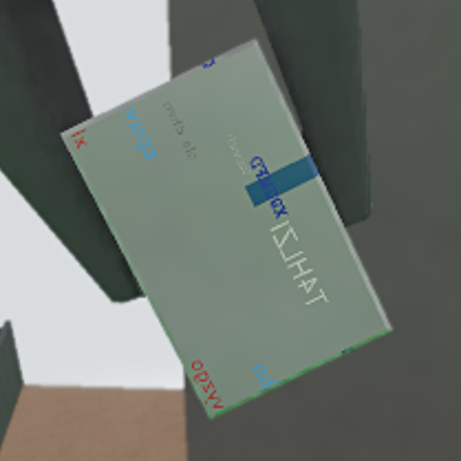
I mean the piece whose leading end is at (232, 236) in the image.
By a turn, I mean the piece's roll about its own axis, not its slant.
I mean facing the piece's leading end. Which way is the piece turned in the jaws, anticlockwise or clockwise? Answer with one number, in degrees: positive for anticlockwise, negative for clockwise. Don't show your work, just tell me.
5
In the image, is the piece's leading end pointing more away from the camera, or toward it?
Toward
